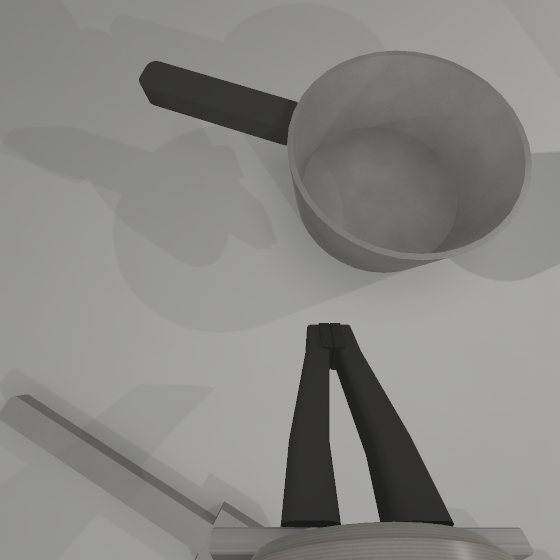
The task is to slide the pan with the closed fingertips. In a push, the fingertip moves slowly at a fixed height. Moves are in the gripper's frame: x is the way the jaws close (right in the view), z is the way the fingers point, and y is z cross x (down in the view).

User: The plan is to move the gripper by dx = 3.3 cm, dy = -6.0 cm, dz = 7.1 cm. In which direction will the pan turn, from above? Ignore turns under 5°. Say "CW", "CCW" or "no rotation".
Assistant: no rotation
